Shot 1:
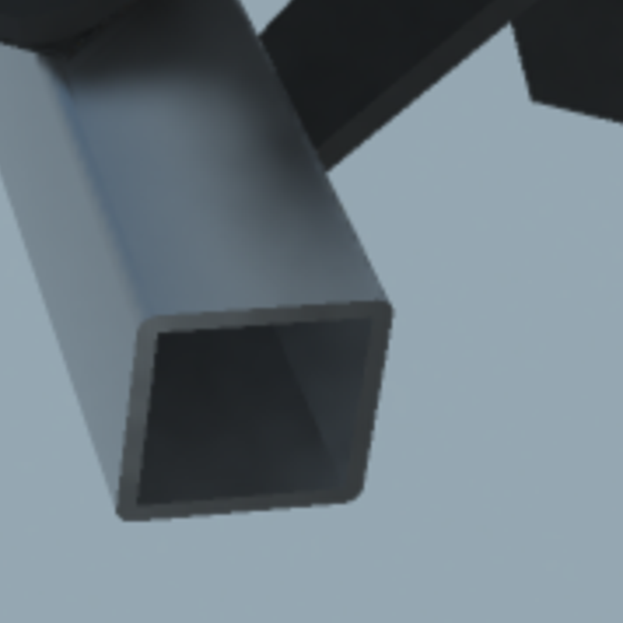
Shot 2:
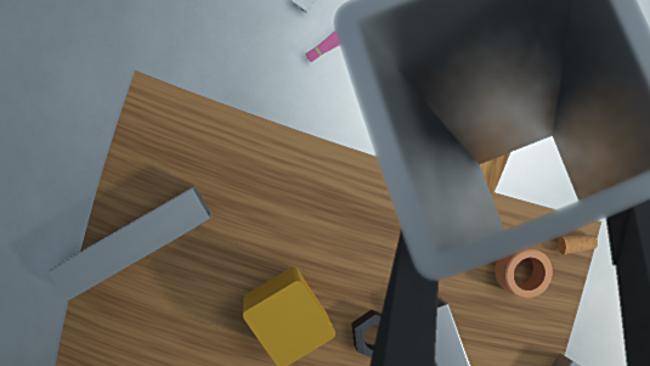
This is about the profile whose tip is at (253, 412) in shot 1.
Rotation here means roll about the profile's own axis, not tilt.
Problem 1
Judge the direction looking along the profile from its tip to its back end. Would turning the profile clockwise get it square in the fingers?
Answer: No

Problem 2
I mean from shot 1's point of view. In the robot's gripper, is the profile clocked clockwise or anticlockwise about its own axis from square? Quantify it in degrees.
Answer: 20.9 degrees clockwise
